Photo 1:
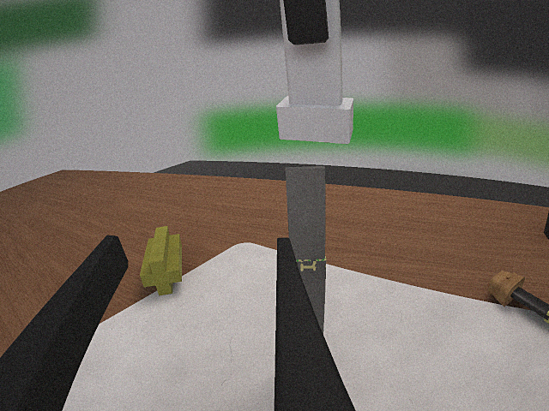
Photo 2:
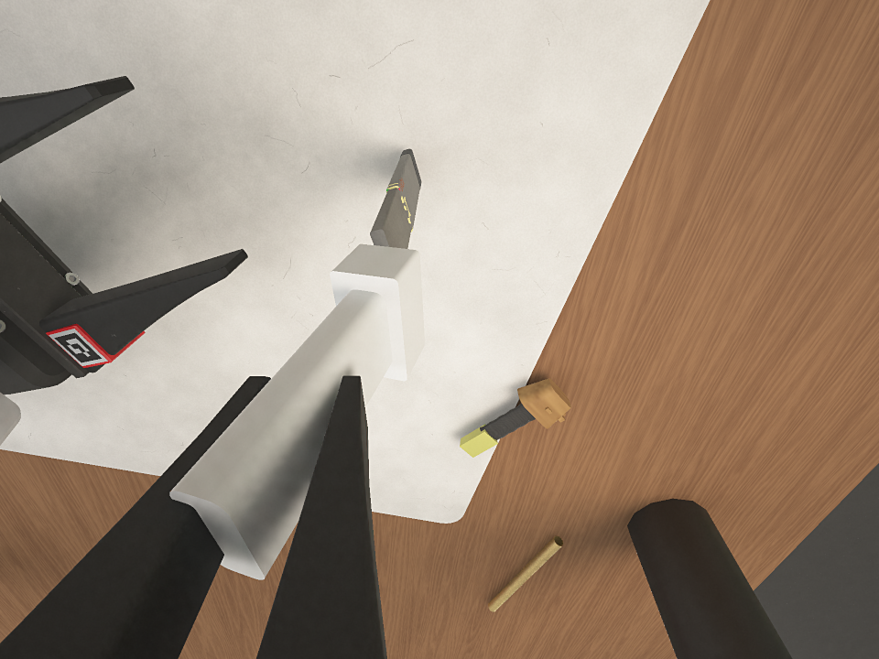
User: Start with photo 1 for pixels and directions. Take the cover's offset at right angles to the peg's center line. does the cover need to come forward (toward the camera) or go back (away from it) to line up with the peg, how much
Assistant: forward, 1.6 mm

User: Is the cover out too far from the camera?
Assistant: Yes

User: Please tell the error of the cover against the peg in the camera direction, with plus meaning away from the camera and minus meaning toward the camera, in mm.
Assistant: +1.6 mm

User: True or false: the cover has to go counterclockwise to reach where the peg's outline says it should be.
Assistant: True.

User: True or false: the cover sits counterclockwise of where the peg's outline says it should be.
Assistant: False.

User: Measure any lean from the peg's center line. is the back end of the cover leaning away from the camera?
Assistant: no

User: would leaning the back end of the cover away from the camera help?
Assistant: yes

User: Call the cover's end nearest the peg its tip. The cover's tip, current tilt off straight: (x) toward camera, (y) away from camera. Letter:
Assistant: y

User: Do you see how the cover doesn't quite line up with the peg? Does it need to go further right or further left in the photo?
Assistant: It needs to go further left.

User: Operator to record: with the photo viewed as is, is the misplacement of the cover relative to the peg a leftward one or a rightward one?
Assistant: Rightward

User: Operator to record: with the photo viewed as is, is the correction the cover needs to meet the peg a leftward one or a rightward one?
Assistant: Leftward
